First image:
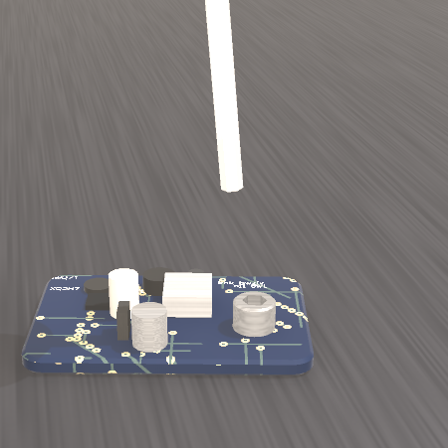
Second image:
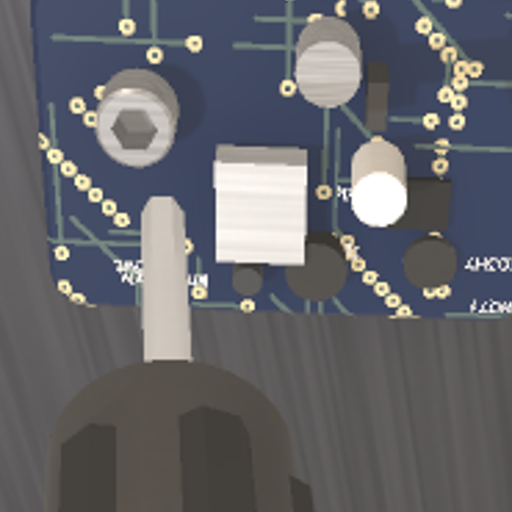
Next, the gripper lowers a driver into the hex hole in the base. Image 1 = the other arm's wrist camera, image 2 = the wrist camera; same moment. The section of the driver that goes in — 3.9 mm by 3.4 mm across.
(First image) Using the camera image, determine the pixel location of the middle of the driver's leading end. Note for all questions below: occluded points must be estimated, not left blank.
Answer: (232, 189)
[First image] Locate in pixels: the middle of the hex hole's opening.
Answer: (254, 300)
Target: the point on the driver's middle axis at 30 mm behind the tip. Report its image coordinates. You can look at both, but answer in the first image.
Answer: (218, 13)
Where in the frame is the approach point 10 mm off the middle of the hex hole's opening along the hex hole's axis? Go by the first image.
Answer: (256, 251)
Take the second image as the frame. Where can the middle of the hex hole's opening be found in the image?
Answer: (134, 129)
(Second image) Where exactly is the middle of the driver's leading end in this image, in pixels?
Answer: (162, 212)
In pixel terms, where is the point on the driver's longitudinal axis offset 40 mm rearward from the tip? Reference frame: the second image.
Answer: (172, 478)
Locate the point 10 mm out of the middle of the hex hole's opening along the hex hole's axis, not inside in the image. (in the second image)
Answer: (125, 170)
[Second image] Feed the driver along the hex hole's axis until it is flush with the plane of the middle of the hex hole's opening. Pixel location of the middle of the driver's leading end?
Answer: (180, 115)
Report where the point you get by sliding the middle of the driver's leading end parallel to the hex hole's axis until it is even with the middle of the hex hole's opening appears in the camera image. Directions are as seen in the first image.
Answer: (230, 303)
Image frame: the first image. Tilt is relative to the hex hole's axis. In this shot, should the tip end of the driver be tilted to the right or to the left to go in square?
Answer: It should be tilted to the left.
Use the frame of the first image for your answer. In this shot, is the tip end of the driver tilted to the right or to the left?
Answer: It's tilted to the right.
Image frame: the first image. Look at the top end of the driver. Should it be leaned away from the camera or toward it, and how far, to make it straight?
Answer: Toward the camera, 4.1 degrees
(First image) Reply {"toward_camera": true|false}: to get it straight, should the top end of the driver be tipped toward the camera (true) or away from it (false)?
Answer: {"toward_camera": true}
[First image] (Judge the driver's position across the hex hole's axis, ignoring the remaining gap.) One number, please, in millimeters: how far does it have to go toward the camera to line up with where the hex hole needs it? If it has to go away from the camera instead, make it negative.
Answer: -2 mm
